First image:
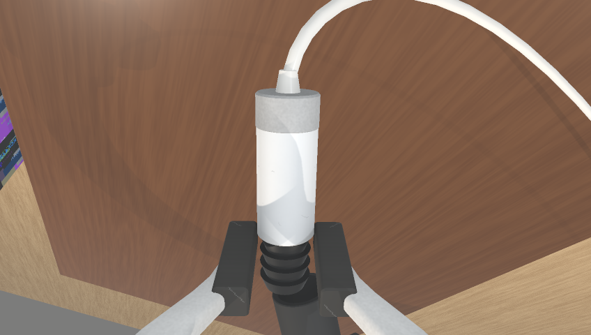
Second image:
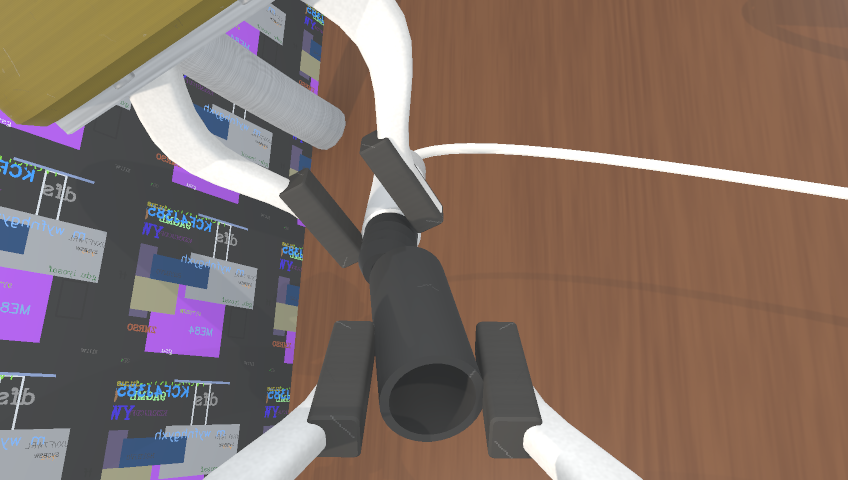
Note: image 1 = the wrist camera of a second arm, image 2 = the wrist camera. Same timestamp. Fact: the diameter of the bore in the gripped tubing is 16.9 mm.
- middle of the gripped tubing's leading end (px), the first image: (300, 288)
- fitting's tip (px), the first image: (284, 283)
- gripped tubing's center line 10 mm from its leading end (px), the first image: (306, 313)
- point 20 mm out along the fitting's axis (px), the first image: (284, 331)
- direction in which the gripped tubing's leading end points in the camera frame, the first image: [-0.20, -0.95, -0.24]
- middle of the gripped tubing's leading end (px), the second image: (407, 280)
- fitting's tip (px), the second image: (385, 272)
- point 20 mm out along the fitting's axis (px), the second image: (378, 320)
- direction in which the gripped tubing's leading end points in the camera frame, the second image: [-0.13, -0.40, 0.91]
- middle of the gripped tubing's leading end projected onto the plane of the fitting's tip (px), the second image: (407, 271)
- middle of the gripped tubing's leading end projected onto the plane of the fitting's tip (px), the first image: (301, 278)
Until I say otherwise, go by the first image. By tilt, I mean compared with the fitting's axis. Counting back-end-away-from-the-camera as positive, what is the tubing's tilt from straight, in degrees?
-4 degrees
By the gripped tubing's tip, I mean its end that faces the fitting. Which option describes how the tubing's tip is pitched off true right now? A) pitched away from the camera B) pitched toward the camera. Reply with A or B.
A
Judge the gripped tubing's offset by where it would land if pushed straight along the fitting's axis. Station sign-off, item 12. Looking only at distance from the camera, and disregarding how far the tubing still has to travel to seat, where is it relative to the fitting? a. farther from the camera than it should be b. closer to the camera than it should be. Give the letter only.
a
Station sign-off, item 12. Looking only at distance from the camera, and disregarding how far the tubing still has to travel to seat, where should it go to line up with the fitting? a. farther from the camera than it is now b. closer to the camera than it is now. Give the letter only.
b
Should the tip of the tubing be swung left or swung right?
It should be swung right.
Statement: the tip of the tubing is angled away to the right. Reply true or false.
false
